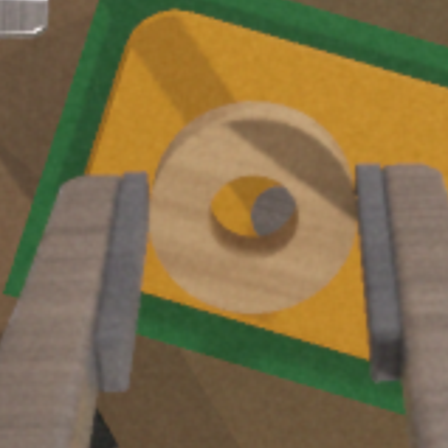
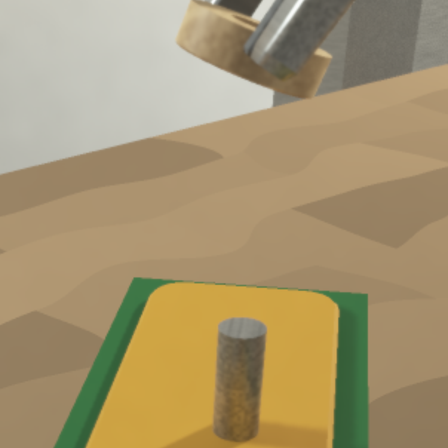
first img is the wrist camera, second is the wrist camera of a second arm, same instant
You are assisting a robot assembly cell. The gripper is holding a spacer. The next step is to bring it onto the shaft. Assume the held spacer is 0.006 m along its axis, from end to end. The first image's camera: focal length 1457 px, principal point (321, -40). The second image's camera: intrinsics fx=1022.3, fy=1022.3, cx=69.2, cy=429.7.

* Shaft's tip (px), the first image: (281, 215)
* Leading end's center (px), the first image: (253, 195)
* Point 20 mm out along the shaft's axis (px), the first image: (280, 219)
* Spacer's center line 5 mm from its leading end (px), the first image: (253, 215)
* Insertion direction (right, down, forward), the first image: [-0.02, 0.15, 0.99]
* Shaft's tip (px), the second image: (242, 327)
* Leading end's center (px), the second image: (243, 69)
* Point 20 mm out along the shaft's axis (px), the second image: (250, 203)
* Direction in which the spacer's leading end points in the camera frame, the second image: [-0.34, 0.82, 0.46]
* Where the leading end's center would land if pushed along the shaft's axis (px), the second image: (227, 335)
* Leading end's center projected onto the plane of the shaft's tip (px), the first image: (261, 193)
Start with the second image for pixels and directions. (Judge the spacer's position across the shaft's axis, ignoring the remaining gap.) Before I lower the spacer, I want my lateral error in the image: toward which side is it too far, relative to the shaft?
The left.
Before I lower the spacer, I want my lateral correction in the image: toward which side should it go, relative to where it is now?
The right.
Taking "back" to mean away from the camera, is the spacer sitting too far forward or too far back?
too far forward
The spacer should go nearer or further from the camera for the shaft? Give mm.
Further, 3.1 mm.
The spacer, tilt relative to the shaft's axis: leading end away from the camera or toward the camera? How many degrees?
6° toward
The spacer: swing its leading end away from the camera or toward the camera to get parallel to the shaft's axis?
Away
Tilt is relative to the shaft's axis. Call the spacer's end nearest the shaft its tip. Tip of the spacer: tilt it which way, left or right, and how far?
21° to the right
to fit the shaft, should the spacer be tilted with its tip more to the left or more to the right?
right
